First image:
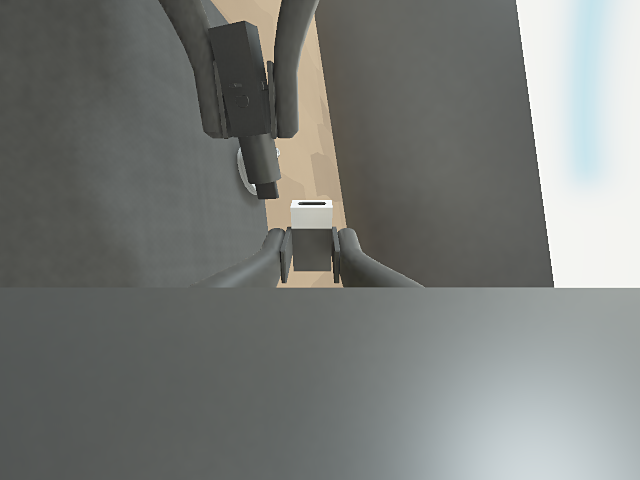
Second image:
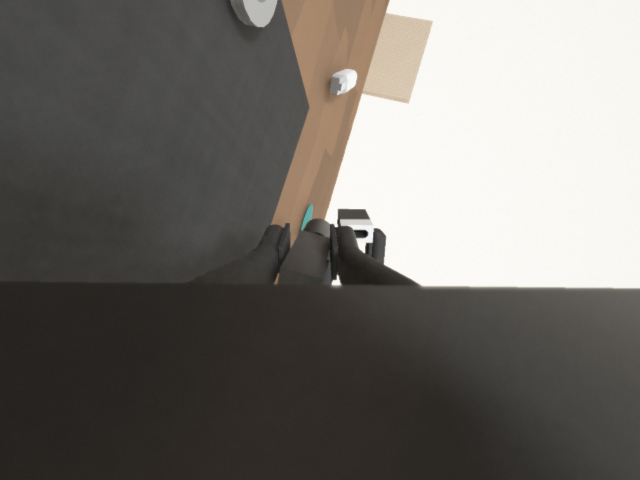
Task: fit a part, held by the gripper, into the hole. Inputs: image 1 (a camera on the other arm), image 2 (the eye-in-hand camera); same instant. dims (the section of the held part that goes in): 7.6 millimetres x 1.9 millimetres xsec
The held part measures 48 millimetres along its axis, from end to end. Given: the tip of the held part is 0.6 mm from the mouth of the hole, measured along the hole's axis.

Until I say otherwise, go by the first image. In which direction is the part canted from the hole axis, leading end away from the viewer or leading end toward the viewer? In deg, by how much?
toward, 1°
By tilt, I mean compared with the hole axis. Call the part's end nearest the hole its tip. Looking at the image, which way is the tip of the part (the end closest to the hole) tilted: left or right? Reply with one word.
right
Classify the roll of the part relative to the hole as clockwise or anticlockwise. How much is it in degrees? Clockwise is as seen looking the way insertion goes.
clockwise, 12°
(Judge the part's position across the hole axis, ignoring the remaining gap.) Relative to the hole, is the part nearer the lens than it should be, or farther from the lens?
Farther
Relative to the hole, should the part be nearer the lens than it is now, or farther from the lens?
Nearer
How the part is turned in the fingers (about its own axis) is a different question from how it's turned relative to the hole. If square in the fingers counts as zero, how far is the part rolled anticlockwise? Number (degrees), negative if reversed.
-13
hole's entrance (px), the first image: [311, 203]
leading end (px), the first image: [268, 198]
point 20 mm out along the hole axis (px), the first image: [310, 139]
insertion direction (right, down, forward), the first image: [0.00, 0.90, 0.43]
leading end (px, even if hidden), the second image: [321, 225]
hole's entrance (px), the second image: [356, 233]
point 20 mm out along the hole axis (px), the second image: [363, 254]
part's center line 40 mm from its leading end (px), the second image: [303, 271]
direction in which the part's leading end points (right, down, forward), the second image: [0.12, -0.37, 0.92]
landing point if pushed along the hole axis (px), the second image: [321, 224]
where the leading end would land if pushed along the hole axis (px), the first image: [268, 199]
